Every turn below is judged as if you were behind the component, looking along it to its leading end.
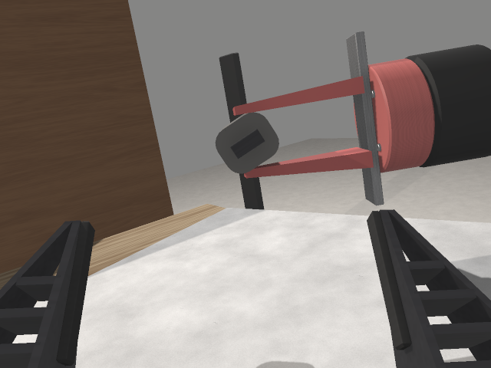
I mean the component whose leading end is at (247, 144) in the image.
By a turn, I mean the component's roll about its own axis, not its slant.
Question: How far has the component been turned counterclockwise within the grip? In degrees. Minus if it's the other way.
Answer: -24
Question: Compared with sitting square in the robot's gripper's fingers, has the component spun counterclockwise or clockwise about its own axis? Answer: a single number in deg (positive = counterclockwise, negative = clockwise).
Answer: -24
